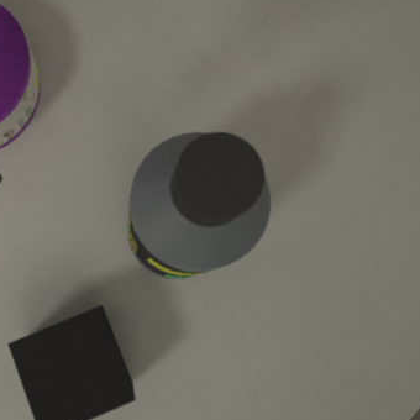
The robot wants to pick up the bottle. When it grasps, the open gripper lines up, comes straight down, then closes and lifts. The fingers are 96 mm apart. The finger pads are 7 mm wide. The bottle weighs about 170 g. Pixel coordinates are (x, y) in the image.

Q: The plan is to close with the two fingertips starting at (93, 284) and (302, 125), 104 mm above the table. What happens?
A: It's held firmly, and lifts cleanly.
